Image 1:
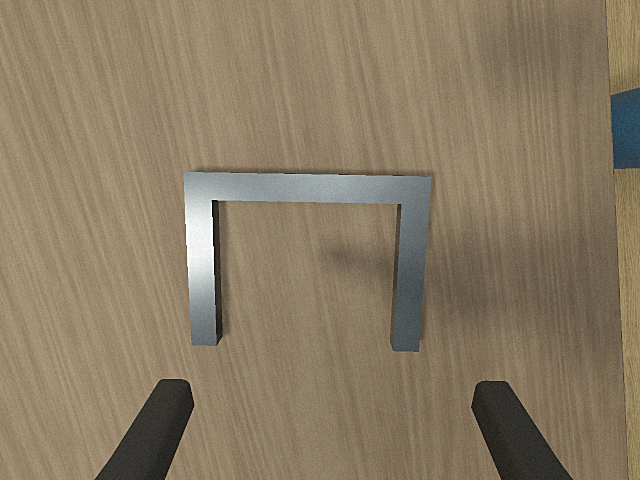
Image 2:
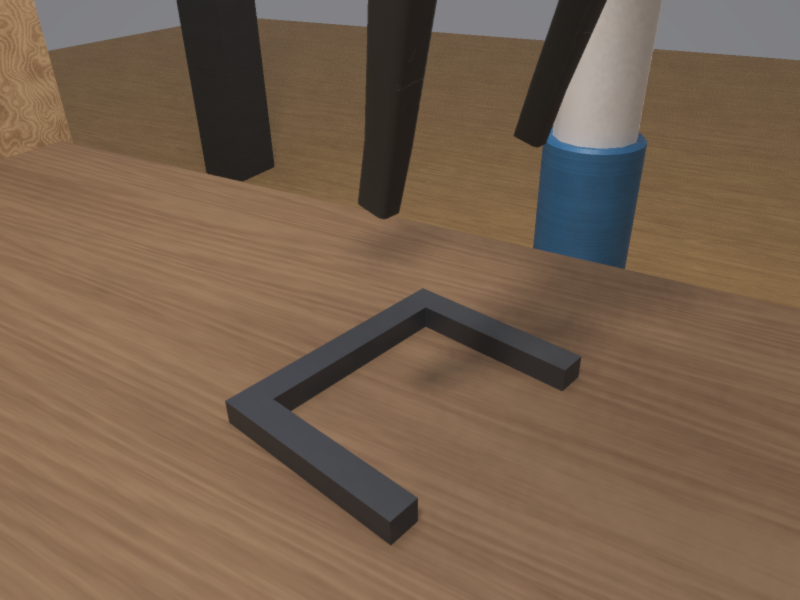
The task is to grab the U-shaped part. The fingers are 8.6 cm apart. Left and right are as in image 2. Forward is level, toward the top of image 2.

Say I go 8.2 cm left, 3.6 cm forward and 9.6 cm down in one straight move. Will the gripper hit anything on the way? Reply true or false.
false
